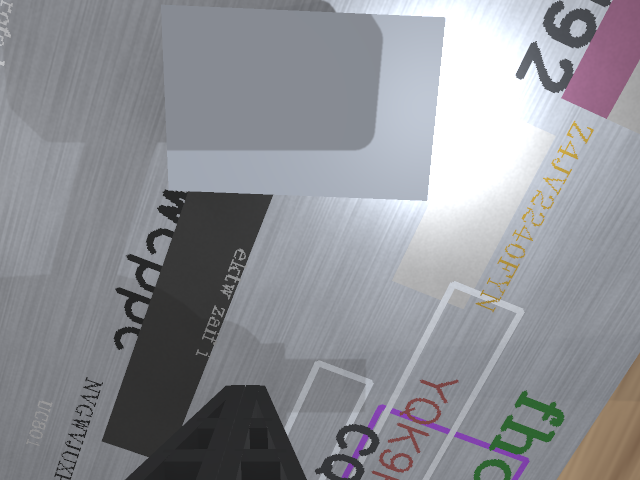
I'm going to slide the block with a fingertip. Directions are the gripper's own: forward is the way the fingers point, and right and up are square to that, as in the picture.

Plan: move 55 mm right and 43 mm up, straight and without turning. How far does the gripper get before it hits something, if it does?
All the way
